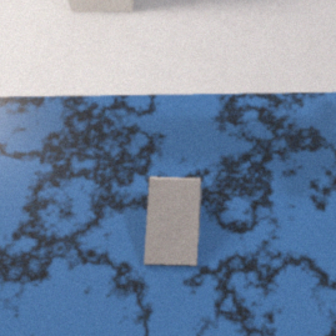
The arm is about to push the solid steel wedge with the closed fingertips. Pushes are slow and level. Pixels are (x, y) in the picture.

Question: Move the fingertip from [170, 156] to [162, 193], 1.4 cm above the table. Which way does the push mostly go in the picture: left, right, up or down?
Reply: down

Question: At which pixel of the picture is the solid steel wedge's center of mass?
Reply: [174, 213]

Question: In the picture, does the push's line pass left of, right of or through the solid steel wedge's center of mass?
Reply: Left of it

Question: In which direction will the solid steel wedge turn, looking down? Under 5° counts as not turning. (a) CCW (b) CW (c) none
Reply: a
